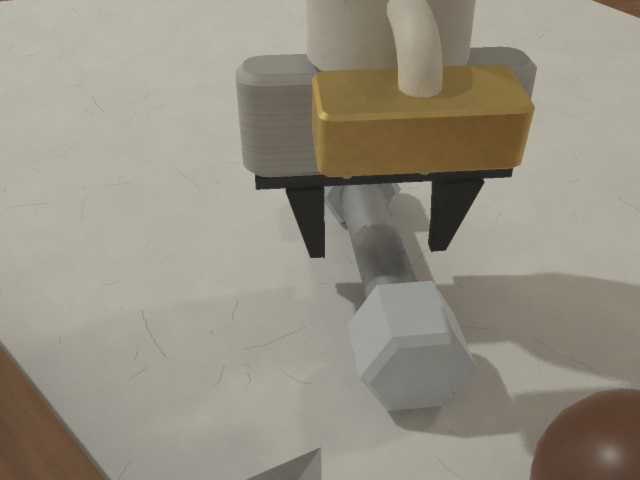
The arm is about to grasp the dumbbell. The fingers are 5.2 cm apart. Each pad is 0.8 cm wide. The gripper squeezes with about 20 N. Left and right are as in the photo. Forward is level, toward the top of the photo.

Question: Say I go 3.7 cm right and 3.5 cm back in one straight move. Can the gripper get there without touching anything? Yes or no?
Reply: No
